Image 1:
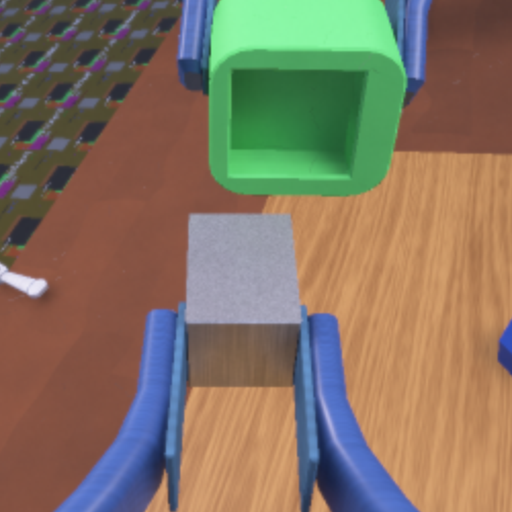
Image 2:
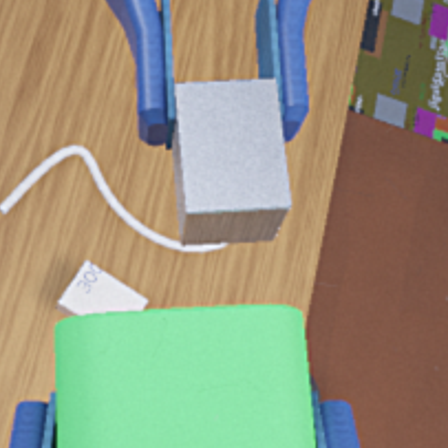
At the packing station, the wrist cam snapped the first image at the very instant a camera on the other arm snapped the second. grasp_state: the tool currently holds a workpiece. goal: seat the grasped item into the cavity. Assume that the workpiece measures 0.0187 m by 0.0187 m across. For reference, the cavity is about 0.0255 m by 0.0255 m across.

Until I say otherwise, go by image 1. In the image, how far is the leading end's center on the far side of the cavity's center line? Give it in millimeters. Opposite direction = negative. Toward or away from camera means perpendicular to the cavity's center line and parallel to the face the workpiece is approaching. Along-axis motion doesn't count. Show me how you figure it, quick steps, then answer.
Image 1: leading end at [238, 247], cavity at [293, 127]
Image 2: leading end at [233, 228], cavity at [187, 330]
Let g be the gap along the axis, d the offset away from image 1's camera, and s the offset to the right in image 1
s ≈ -12.1 mm
In image 1 it looks 21.8 mm out along the axis: 0.58 g + 0.81 d + 0.05 s = 21.8
In image 2 it looks 18.5 mm out along the axis: 0.98 g - 0.18 d + 0.03 s = 18.5
Solving: g = 21.5 mm, d = 12.3 mm
Answer: 12.3

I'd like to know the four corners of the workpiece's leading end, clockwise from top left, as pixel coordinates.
[189, 212], [290, 212], [283, 280], [190, 280]

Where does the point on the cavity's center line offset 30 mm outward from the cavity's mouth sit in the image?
[304, 227]

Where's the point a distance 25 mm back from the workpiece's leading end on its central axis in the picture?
[241, 353]

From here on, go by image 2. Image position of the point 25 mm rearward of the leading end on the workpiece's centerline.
[220, 107]

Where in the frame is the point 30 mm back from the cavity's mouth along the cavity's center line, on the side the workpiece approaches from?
[176, 160]

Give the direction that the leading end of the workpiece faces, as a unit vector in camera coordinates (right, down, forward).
[0.08, 0.97, -0.24]

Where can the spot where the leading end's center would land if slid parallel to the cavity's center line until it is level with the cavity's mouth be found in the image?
[242, 341]

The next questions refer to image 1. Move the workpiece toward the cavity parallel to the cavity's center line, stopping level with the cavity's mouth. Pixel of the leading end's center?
[238, 177]
